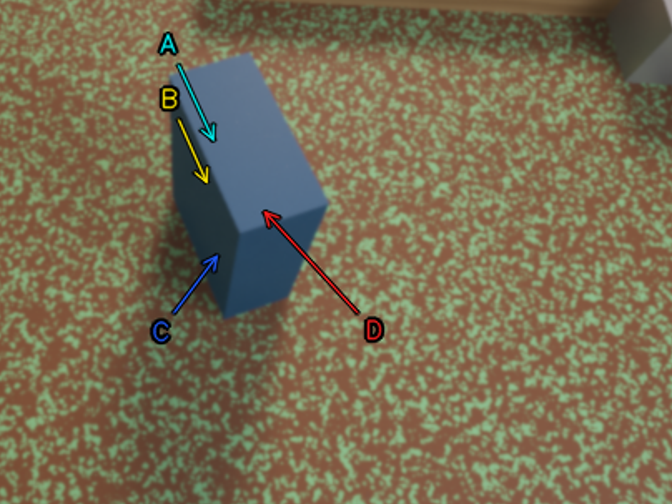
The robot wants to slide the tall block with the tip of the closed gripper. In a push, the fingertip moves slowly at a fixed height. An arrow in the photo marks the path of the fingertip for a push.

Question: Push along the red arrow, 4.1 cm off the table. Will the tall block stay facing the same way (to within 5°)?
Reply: Yes.
